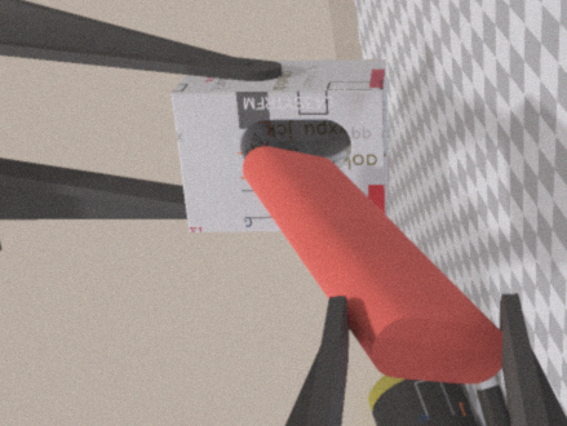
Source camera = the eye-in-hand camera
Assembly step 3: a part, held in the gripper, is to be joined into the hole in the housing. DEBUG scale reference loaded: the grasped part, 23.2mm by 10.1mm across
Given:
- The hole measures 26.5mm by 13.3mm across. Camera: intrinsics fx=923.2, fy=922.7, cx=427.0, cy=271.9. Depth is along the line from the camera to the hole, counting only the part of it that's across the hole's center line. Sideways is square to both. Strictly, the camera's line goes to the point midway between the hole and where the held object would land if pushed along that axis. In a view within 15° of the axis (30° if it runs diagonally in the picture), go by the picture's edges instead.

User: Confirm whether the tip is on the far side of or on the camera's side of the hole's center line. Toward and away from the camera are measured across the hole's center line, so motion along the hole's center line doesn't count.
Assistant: Far side

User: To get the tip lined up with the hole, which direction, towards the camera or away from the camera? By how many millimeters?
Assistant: 2.8 mm towards

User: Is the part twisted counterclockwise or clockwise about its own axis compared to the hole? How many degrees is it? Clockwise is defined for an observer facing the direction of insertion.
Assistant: 19 degrees clockwise

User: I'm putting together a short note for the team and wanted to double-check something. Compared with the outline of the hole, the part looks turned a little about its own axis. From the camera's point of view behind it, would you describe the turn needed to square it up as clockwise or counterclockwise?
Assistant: Counterclockwise

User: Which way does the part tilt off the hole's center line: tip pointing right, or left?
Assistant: Left

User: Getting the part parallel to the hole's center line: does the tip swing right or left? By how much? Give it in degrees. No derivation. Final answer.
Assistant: 20 degrees right

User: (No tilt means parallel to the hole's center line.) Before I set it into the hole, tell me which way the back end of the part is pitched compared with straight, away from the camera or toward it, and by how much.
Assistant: Toward the camera by 9°

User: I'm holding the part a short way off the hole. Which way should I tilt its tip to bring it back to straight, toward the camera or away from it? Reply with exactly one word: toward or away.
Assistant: toward

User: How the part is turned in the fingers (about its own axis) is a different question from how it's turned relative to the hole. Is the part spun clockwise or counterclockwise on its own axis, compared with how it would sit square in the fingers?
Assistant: Clockwise
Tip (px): (291, 172)
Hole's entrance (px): (296, 146)
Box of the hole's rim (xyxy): [241, 119, 351, 173]
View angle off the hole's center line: 20 degrees
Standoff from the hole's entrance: 10.3 mm
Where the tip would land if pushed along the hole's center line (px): (296, 158)
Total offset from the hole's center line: 2.9 mm
